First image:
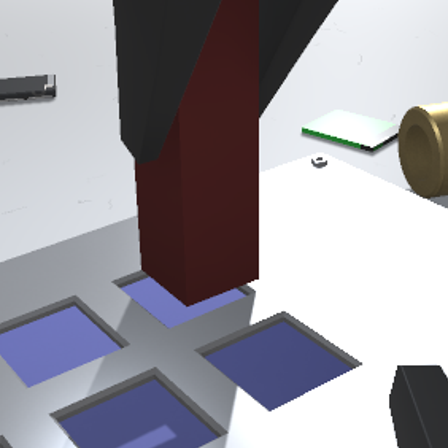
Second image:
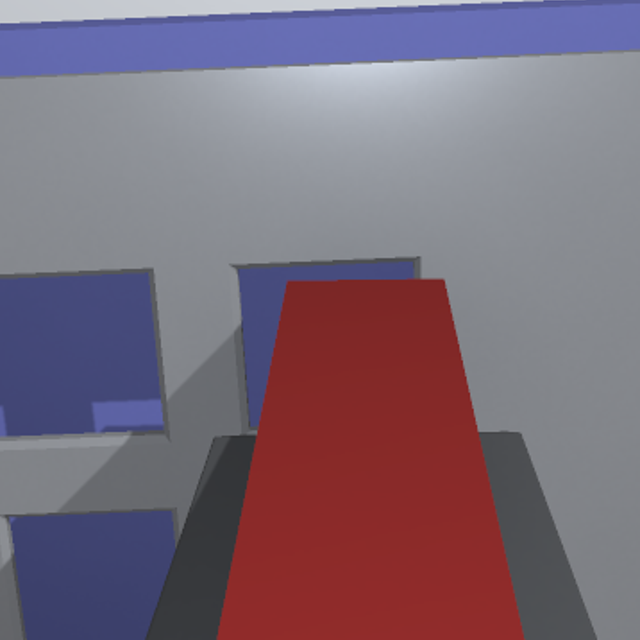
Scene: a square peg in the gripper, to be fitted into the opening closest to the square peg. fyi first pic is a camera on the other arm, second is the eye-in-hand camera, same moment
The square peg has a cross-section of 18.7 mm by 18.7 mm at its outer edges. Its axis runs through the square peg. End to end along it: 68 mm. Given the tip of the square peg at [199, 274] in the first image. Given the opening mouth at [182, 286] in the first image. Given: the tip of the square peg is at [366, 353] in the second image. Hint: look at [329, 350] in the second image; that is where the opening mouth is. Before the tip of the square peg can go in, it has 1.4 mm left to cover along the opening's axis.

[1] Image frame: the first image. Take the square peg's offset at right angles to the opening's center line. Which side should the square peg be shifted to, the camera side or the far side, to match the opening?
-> The camera side, 3 mm.
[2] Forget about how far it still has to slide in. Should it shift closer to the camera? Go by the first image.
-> Yes
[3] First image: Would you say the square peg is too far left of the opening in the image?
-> No
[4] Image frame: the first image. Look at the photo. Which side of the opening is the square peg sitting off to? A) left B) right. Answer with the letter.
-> B
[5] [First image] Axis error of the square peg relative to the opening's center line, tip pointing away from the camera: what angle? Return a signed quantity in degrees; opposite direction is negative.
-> 0
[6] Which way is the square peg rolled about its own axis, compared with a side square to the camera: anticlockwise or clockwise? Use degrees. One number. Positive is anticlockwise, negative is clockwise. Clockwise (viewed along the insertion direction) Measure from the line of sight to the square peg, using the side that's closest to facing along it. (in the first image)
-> +33
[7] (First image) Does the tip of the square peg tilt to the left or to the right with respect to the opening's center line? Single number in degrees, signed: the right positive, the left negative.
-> 0
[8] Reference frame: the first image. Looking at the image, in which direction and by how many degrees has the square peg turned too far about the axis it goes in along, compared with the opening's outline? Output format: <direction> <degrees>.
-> clockwise 2
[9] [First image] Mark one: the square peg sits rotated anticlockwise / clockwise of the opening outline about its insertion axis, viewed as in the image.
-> clockwise
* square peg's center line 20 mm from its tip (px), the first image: [196, 193]
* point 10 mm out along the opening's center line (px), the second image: [327, 384]
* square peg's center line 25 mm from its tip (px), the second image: [367, 450]
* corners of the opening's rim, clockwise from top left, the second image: [236, 271], [413, 263], [419, 426], [248, 433]
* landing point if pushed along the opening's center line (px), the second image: [366, 348]
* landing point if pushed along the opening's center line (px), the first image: [199, 279]
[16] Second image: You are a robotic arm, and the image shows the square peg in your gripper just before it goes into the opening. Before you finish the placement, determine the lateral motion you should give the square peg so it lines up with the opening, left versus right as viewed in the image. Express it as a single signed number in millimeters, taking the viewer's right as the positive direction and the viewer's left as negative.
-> -5 mm
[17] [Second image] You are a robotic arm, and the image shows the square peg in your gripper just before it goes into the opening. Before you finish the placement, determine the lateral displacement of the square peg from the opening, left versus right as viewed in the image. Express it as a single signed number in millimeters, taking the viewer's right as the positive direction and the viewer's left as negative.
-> +5 mm
